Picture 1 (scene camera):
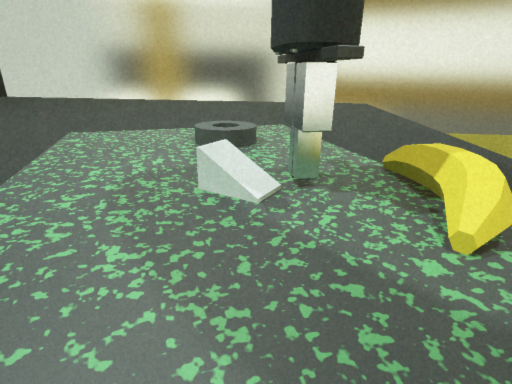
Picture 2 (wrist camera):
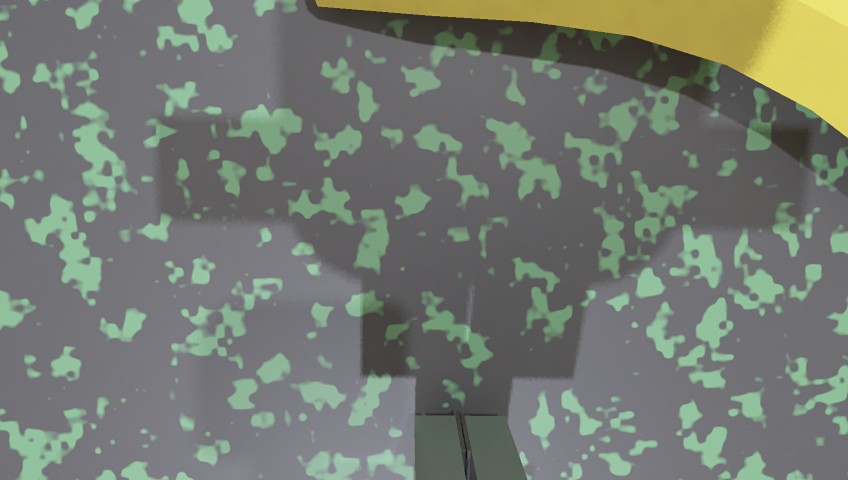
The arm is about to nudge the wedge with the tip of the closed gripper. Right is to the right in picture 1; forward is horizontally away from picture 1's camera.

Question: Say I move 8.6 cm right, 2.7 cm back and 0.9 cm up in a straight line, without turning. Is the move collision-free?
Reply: No.
